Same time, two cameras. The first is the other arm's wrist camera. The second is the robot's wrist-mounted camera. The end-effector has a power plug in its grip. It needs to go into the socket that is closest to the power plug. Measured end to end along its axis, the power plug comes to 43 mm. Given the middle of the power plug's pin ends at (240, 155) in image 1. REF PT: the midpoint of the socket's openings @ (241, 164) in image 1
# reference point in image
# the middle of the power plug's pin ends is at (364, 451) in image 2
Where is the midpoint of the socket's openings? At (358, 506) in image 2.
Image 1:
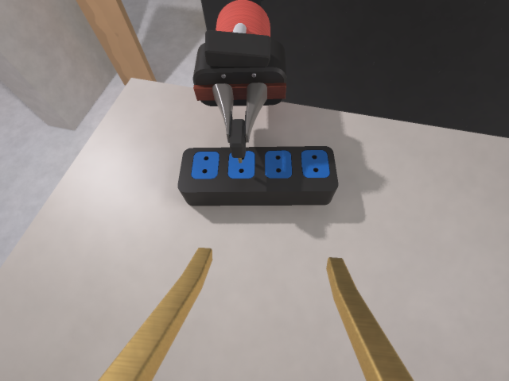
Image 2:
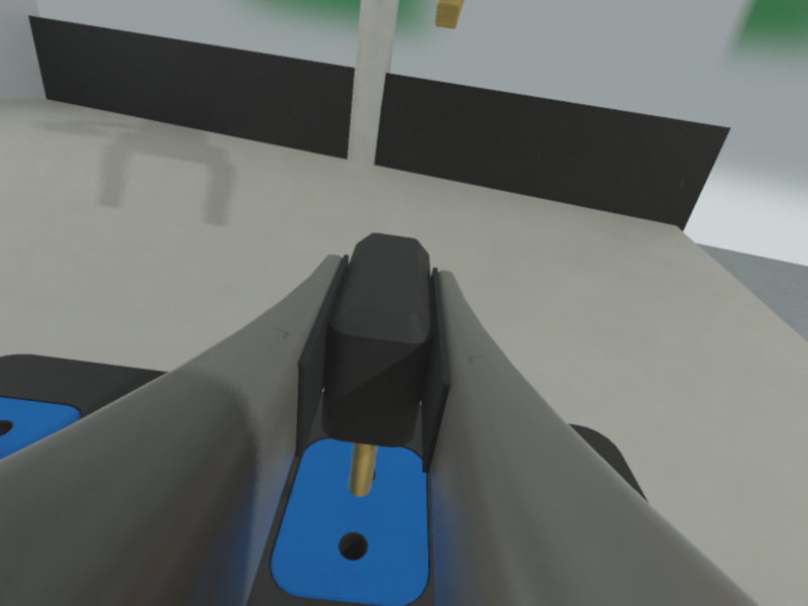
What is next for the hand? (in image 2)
It's lined up and straight, so slide it straight in.
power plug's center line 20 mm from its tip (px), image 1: (239, 144)
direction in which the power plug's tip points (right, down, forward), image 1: [0.04, 0.47, 0.88]
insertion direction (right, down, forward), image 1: [0.04, 0.47, 0.88]
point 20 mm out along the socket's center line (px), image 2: (367, 444)
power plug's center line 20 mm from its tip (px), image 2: (375, 376)
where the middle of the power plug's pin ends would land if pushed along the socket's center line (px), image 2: (356, 508)
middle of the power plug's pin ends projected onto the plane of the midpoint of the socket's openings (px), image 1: (241, 163)
